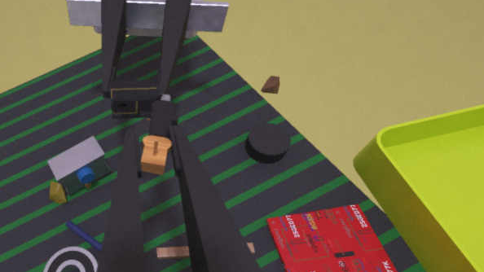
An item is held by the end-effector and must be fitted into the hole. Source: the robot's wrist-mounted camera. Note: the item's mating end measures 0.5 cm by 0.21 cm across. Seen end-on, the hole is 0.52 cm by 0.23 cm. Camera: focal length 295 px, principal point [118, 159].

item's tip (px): [166, 96]
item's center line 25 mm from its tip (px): [160, 125]
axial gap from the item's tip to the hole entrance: 1 mm
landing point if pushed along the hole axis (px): [166, 95]

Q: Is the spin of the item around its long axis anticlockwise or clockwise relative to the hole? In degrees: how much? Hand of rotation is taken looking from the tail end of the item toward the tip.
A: Can't tell exactly from this view: probably between 13° clockwise and 22° anticlockwise. A closer look or another angle would help.

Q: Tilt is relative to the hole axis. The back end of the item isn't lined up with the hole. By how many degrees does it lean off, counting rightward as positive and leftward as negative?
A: -13°

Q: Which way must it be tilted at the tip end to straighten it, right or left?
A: left

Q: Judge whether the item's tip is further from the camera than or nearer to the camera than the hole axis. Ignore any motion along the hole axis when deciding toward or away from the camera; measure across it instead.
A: nearer

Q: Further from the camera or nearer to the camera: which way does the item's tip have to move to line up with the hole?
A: further

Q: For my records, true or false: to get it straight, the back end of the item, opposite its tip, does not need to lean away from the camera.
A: False

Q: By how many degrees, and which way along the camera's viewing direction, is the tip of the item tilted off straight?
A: 7° away from the camera
